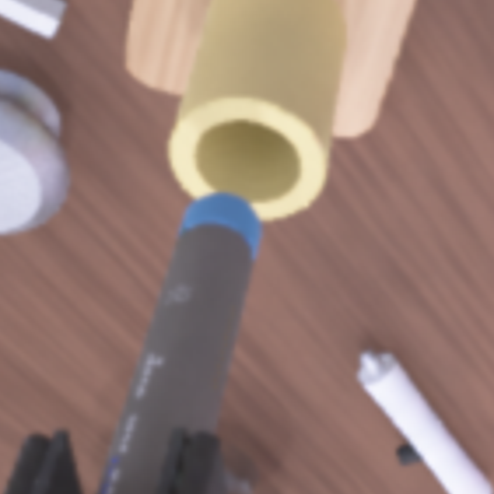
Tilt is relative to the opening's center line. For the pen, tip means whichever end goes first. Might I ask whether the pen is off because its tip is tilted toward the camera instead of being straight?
No
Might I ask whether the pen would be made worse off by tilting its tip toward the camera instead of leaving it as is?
No
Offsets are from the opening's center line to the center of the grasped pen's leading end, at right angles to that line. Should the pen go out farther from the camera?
Yes
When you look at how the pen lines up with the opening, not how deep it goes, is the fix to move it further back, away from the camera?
Yes
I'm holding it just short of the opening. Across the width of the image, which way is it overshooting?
To the left.
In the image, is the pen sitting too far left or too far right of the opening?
Left
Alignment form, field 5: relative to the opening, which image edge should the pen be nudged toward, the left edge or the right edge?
Right edge
